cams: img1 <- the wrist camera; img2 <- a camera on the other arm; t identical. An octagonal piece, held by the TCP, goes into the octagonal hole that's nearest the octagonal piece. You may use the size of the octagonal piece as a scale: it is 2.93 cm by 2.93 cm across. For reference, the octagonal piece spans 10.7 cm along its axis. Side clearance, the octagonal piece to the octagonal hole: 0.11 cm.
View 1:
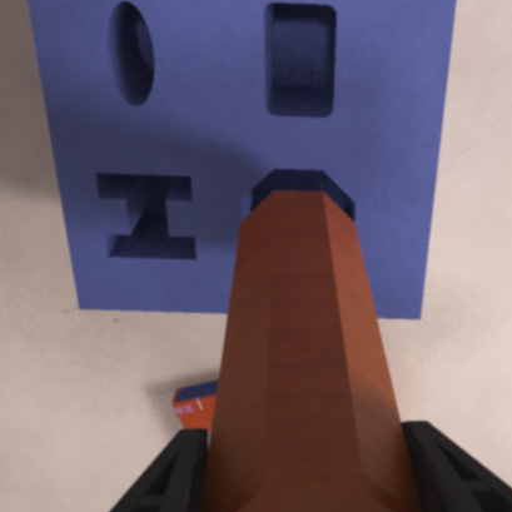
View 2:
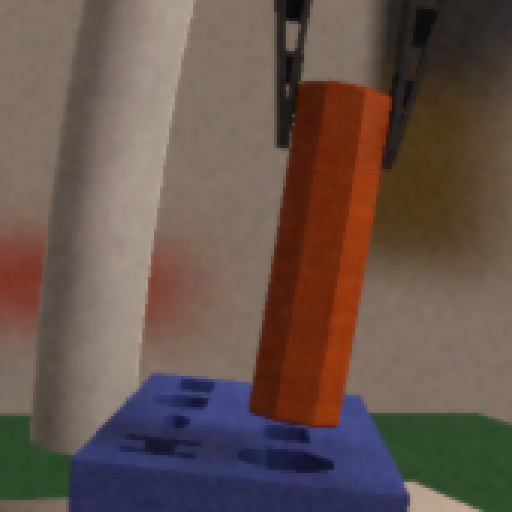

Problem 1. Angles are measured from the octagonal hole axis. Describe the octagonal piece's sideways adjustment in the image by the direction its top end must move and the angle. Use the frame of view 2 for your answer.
Left, 3.5°

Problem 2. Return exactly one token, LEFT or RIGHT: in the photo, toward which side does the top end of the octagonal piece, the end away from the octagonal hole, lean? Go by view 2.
RIGHT

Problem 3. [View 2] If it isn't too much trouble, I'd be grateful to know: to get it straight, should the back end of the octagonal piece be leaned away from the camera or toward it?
Toward

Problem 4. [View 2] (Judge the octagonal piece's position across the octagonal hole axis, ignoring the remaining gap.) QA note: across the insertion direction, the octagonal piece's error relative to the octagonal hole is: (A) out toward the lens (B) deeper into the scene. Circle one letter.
B

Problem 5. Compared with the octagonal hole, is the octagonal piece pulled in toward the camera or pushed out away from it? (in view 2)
Pushed out

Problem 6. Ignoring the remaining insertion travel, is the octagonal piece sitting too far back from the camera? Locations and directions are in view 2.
Yes.
